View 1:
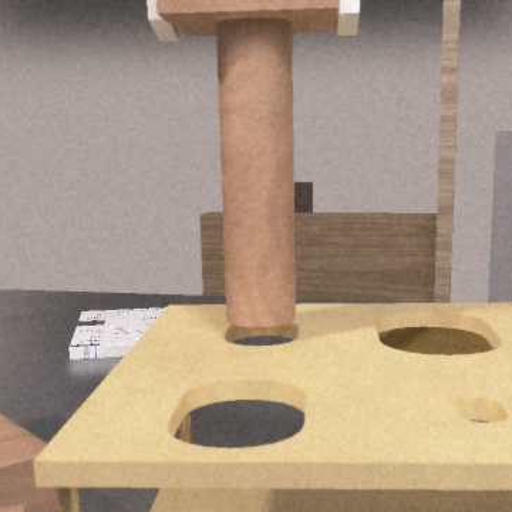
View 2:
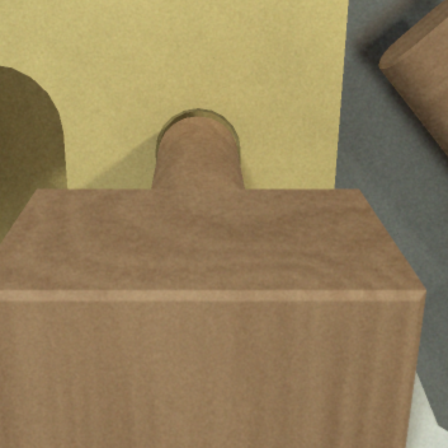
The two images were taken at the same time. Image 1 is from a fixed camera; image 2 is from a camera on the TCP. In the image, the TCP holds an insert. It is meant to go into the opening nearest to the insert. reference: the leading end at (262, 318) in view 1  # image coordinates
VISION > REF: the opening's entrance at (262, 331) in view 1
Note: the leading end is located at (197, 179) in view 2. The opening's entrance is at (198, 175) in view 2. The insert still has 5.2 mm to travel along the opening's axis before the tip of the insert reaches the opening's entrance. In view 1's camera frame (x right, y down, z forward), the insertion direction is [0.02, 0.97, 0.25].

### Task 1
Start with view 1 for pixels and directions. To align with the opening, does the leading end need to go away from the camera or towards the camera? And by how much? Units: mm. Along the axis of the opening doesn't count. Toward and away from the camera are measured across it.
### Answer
0.0 mm

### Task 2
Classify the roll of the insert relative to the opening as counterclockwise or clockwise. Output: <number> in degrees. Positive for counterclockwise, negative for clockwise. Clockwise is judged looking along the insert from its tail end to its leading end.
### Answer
0
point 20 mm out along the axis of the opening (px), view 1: (261, 278)
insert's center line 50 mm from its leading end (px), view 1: (258, 181)
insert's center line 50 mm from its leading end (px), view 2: (197, 235)
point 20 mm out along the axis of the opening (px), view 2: (197, 193)
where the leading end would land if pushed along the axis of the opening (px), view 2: (198, 175)
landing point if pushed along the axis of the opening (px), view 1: (262, 331)
